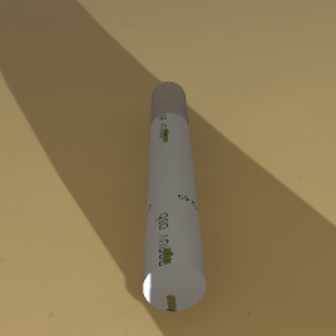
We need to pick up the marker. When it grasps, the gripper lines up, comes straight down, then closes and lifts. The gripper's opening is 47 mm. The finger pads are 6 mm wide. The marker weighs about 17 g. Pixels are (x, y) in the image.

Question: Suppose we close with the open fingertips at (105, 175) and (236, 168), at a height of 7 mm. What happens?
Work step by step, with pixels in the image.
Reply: Way in: clear.
The fingers overlap it by 9 mm from their tips.
Width at the pads: 15 mm
Once gripped, the pads press on it head-on.
Weight: about 17 g
Center of mass: (171, 163), 4 mm horizontally from the middle of where it's gripped
The pads can hold that.
Answer: It's held firmly, and lifts cleanly.
